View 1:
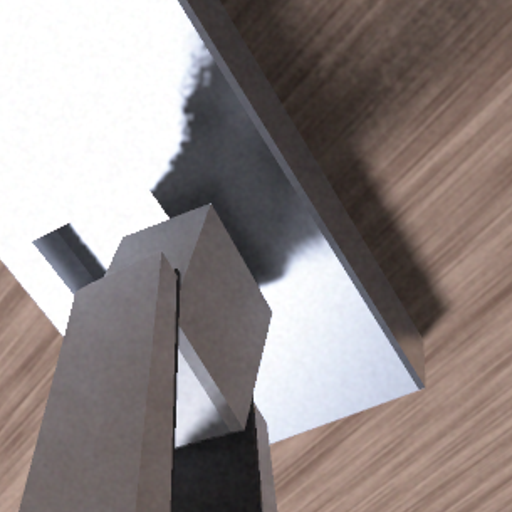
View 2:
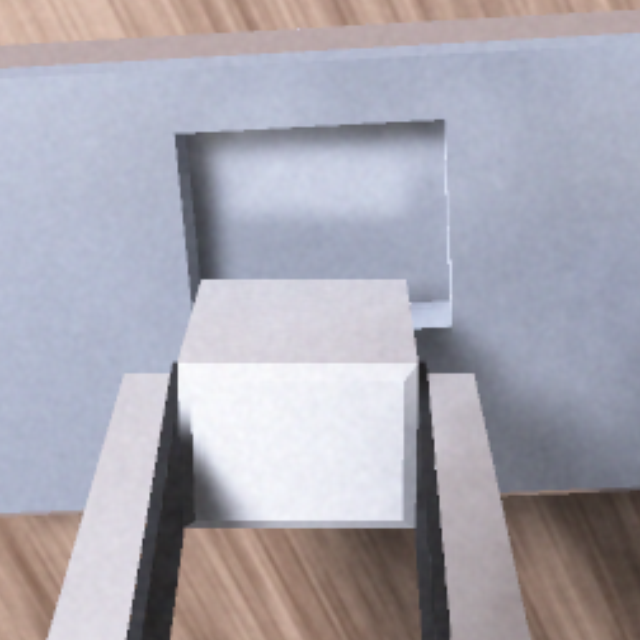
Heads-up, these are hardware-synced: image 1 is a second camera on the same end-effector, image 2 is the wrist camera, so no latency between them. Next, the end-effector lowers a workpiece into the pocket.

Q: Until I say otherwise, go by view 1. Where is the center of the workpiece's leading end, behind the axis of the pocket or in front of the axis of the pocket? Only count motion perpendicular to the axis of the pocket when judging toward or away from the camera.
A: in front
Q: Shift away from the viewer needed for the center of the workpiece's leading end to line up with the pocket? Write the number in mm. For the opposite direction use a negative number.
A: 5.3
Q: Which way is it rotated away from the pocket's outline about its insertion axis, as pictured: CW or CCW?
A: CW
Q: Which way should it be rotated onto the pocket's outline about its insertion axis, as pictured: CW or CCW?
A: CCW
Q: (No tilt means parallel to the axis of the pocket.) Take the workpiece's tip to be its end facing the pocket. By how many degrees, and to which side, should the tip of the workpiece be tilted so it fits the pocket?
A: 3.6° to the left
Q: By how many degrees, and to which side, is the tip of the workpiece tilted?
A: 3.6° to the right
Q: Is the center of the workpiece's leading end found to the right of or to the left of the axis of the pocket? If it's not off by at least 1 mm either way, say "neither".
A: right
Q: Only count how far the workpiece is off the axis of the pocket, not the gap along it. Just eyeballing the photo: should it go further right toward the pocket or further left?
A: It should go further left.
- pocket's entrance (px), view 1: [135, 278]
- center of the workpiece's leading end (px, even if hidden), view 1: [199, 270]
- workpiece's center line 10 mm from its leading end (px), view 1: [182, 319]
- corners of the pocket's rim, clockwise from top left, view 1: [30, 241], [144, 184], [236, 315], [126, 362]
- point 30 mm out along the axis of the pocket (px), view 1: [84, 443]
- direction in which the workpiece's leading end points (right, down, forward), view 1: [0.19, -0.61, 0.77]
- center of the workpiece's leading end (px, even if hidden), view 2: [304, 349]
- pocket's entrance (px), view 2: [316, 232]
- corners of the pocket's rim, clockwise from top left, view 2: [174, 133], [445, 119], [452, 326], [194, 338]
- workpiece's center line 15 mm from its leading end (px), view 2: [300, 411]
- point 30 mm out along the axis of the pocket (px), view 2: [295, 368]
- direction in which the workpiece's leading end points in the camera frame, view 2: [0.00, -0.35, 0.94]
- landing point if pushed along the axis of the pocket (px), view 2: [305, 339]
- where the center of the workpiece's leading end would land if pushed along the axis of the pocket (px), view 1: [202, 259]
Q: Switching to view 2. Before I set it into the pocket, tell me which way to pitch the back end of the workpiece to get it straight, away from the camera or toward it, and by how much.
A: Away from the camera by 3.4°
